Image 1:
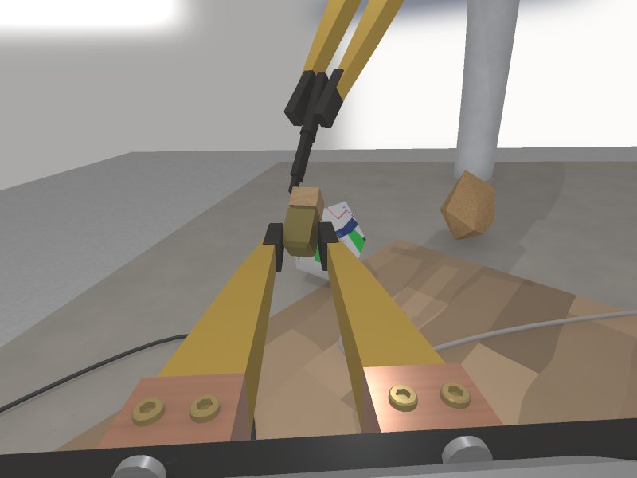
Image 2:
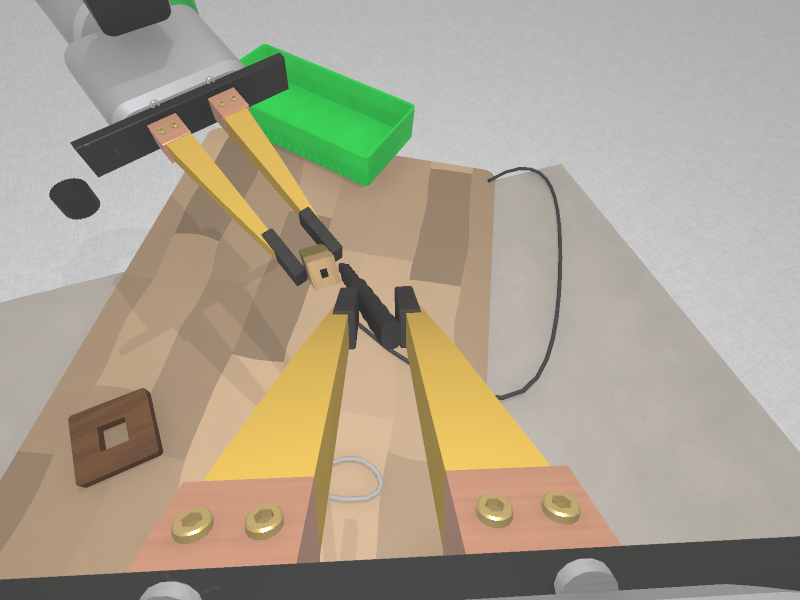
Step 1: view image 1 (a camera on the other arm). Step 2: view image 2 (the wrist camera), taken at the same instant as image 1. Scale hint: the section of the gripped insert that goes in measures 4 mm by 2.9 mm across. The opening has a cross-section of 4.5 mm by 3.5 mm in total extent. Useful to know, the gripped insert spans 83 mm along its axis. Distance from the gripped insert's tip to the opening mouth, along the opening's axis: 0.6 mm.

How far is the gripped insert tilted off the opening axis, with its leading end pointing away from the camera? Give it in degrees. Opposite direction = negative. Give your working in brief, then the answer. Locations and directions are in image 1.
Leading end at [292, 193]
50 mm back along its center line: [312, 119]
If it were straight, that would be at [309, 119]
The difference has a component of 0.8 px toward the camera
At about 1.28 px/mm, that's 0.8 / 1.28 = 0.6 mm
Its tail end leans asin(0.6 / 50) = 1° that way, so its leading end points away from the camera
=> +1
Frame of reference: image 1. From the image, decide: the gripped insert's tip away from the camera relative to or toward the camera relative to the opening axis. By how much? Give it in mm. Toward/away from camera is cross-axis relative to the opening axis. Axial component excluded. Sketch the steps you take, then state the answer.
Image 1: leading end at [292, 193], opening at [309, 195]
Image 2: leading end at [341, 266], opening at [324, 273]
Let g be the gap along the axis, d the offset away from image 1's camera, and s the offset to the right in image 1
s ≈ -8.5 mm
In image 1 it looks -0.6 mm out along the axis: 0.85 g - 0.52 d - 0.02 s = -0.6
In image 2 it looks 2.1 mm out along the axis: 0.32 g + 0.95 d + 0.04 s = 2.1
Solving: g = 0.6 mm, d = 2.4 mm
=> away, 2.4 mm
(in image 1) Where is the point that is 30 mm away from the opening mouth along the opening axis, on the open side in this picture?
[318, 148]
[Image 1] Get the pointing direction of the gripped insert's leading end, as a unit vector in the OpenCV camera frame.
[-0.19, 0.89, -0.41]
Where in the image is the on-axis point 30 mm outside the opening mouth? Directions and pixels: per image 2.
[337, 292]
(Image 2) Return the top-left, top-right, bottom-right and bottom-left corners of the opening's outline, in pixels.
[319, 270], [326, 267], [328, 276], [322, 278]
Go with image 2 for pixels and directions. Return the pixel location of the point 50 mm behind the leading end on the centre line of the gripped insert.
[366, 301]
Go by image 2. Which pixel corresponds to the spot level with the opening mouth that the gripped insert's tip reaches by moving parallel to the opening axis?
[341, 266]
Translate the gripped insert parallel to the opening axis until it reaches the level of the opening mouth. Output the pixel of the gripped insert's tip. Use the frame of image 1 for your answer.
[292, 194]
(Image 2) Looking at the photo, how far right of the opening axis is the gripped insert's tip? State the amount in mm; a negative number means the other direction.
+8.4
